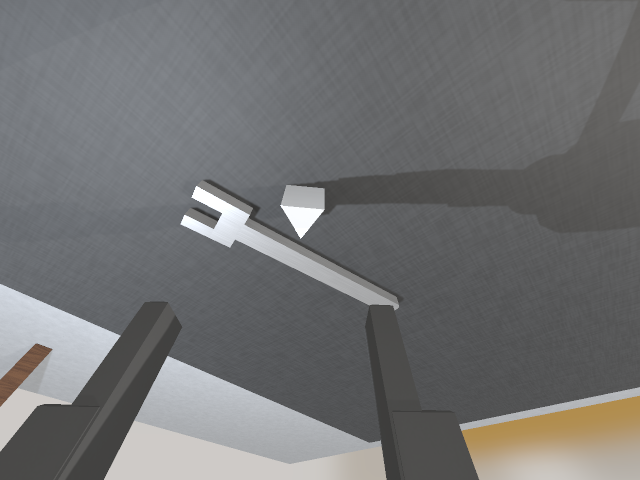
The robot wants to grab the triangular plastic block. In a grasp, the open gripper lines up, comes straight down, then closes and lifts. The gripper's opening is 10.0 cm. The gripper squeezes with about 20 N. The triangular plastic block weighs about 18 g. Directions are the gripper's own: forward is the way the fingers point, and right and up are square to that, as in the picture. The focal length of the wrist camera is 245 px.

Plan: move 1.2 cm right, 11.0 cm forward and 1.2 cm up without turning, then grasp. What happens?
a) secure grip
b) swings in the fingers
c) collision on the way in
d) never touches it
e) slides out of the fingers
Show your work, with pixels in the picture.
Open fingertips: (247, 195) and (364, 196)
Their height above the table: 1.5 cm
Way in: clear.
The fingers overlap it by 2.2 cm from their tips.
Width at the pads: 3.3 cm
Once gripped, the pads press on it head-on.
Weight: about 18 g
Center of mass: (303, 206), 0.7 cm horizontally from the middle of where it's gripped
The pads can hold that.
Answer: a

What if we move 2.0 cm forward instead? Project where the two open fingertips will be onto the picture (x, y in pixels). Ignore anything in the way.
(193, 284) and (361, 286)

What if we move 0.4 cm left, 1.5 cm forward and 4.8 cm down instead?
(205, 336) and (348, 338)

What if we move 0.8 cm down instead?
(182, 321) and (364, 323)

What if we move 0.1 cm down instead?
(177, 312) and (366, 315)

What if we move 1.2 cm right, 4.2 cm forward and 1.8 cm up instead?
(217, 238) and (379, 240)

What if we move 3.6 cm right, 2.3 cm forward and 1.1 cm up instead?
(252, 268) and (426, 270)

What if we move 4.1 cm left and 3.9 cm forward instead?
(143, 261) and (295, 263)

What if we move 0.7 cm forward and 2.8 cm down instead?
(198, 330) and (359, 332)
